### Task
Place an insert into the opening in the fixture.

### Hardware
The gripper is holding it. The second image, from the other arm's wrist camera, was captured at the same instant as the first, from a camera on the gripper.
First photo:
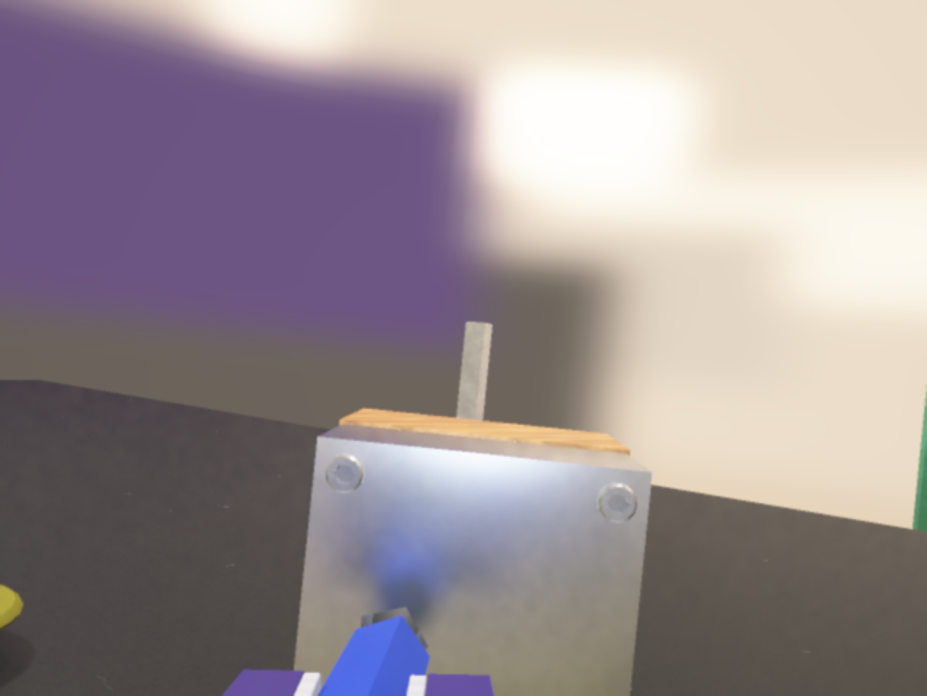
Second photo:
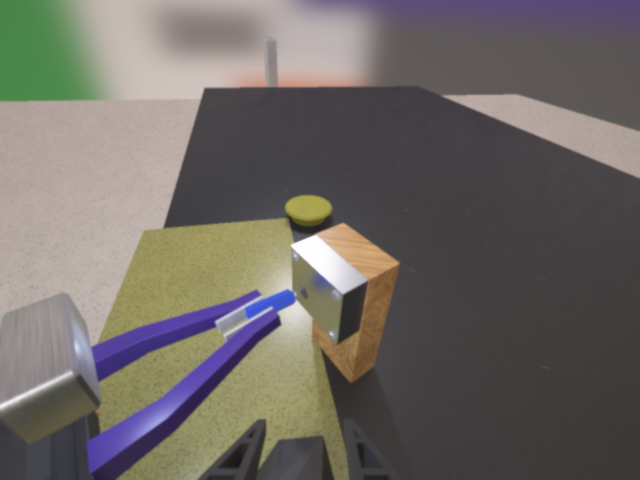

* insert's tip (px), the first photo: (388, 655)
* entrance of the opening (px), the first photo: (390, 642)
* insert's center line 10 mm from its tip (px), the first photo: (376, 684)
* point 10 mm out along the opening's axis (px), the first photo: (381, 669)
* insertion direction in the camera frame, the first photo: [0.03, 0.01, 1.00]
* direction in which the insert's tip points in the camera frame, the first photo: [0.06, 0.03, 1.00]
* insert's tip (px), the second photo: (291, 296)
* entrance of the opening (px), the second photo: (303, 292)
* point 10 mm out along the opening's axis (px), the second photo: (292, 297)
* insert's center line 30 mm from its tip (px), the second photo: (252, 314)
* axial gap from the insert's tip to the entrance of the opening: 11 mm
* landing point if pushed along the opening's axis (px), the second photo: (304, 290)
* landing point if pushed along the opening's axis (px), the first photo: (397, 626)
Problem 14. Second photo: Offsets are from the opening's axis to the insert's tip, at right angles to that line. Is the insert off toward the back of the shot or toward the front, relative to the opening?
Toward the front
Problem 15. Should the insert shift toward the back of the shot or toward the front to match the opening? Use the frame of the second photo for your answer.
Toward the back
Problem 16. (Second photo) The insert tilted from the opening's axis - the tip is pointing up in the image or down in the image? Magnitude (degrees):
down, 2°
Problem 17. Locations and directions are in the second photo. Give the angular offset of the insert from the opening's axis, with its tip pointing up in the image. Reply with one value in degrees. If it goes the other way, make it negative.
-2
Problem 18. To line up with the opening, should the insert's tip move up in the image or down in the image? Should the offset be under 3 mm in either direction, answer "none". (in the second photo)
none
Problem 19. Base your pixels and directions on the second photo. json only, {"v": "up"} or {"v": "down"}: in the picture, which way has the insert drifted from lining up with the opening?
{"v": "up"}
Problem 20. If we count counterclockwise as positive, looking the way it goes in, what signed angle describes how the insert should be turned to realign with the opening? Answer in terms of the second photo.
-5°
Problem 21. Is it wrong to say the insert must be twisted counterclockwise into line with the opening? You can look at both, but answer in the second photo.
Yes
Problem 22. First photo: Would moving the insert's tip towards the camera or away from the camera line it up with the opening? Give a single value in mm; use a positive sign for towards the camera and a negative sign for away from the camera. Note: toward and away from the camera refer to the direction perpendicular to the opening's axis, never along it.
-3
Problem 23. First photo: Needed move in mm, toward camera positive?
-3 mm
